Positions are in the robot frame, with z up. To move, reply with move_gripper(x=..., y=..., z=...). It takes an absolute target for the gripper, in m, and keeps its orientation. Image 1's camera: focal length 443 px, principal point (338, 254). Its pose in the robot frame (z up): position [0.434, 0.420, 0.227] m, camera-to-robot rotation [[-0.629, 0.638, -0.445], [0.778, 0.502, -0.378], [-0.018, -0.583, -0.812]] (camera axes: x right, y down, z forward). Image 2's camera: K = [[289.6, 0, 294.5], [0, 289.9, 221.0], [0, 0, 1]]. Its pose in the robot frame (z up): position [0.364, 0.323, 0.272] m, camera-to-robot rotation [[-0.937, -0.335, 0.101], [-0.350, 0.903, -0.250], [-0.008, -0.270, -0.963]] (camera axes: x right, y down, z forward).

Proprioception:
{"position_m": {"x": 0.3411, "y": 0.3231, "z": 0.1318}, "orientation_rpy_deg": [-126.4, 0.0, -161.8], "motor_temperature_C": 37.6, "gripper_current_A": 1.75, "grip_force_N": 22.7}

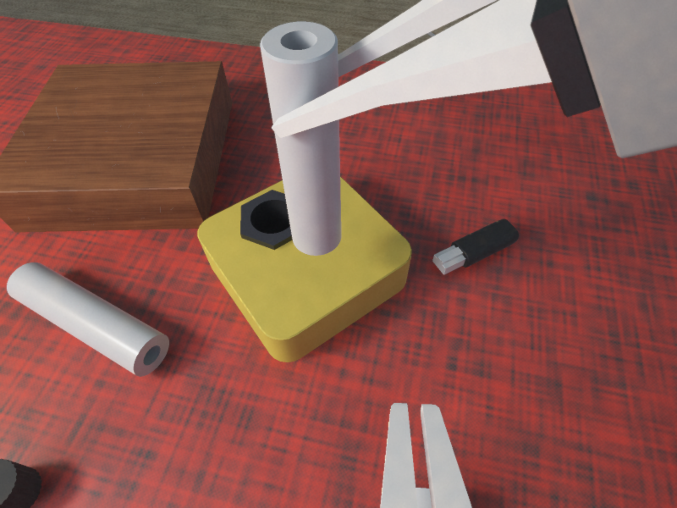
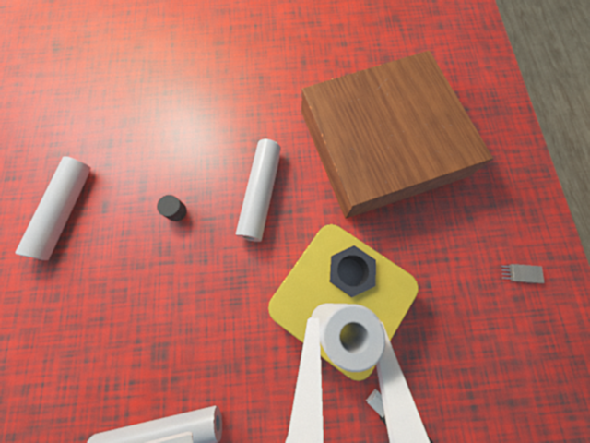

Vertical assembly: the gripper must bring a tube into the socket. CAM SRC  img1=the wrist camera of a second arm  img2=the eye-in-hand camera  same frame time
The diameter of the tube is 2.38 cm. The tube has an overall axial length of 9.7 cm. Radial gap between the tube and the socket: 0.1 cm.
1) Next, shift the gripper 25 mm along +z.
move_gripper(x=0.3411, y=0.3231, z=0.1568)
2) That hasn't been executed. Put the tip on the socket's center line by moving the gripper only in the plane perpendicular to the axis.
move_gripper(x=0.3314, y=0.2792, z=0.1318)
